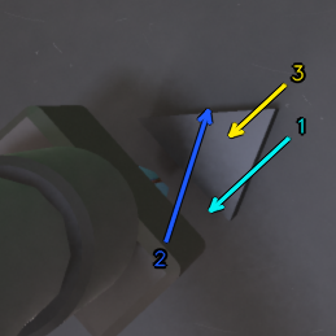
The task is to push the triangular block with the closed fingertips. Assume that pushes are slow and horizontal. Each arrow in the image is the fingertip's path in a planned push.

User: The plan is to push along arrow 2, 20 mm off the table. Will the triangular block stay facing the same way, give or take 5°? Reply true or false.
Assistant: false
